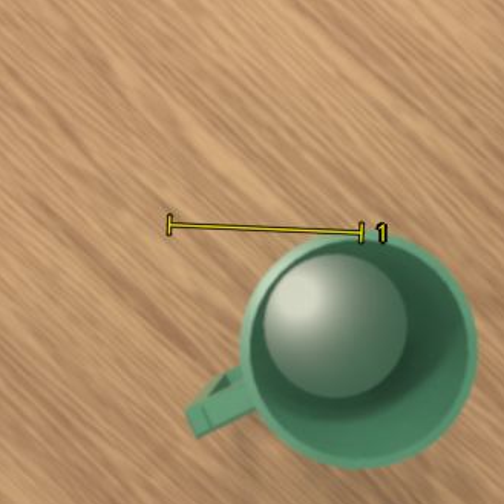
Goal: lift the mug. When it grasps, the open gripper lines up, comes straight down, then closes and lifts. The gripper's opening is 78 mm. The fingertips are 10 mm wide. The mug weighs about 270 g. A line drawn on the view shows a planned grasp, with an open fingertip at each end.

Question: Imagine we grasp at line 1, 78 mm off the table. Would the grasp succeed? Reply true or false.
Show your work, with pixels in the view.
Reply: Open fingertips: (169, 224) and (361, 232)
Way in: a finger hits the mug at (370, 230).
Answer: false
